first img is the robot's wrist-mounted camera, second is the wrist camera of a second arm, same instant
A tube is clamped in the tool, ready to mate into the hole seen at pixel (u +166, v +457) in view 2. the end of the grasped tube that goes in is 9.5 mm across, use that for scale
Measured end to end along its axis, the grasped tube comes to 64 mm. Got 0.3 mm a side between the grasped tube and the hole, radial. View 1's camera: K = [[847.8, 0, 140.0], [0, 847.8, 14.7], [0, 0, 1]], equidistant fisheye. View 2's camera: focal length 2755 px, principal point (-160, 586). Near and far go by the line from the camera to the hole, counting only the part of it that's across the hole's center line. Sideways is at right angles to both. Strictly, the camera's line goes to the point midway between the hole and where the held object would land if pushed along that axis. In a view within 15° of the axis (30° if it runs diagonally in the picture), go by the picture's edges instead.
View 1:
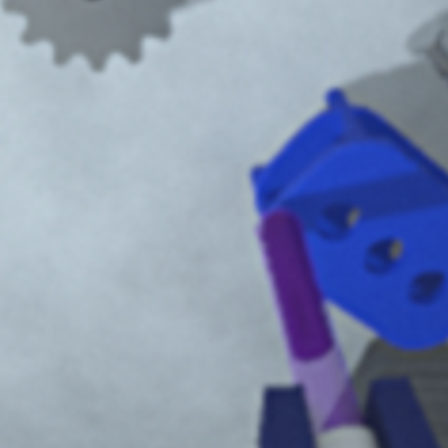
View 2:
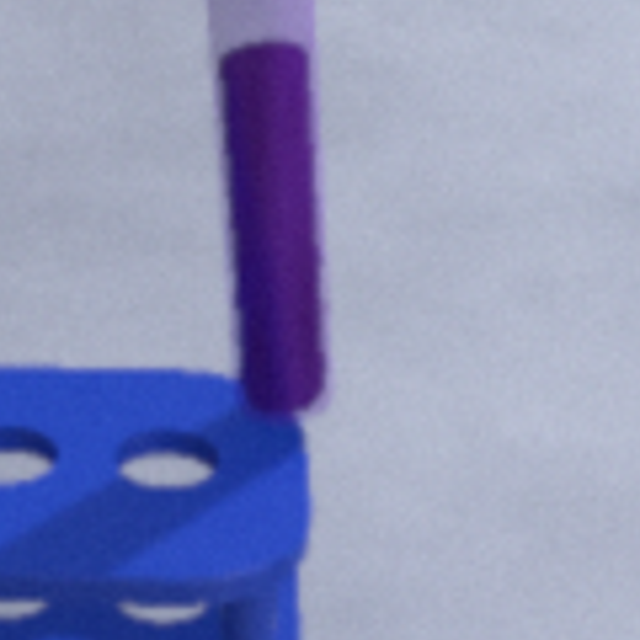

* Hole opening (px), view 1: (338, 222)
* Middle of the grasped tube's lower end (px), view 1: (277, 223)
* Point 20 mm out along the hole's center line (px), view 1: (359, 277)
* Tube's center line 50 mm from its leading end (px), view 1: (329, 409)
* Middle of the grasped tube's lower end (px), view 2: (284, 402)
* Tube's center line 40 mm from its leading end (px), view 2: (260, 10)
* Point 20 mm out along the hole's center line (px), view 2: (173, 272)
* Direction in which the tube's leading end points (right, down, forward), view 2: [0.14, 0.84, 0.52]
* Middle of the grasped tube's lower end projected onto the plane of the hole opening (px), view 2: (283, 416)
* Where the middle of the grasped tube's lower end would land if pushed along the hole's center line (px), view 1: (276, 219)
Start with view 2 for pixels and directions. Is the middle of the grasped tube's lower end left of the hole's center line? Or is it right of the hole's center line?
Right
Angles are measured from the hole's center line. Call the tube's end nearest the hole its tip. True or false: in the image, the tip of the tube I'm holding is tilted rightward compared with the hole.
True
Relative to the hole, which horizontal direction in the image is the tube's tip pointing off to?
Right
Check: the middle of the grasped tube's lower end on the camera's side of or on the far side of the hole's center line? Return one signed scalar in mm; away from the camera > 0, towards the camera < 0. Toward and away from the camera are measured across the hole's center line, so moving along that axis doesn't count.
8.3
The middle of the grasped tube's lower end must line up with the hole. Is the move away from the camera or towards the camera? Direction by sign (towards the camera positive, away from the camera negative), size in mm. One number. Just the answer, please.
8.3
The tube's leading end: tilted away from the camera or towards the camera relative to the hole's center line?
Towards
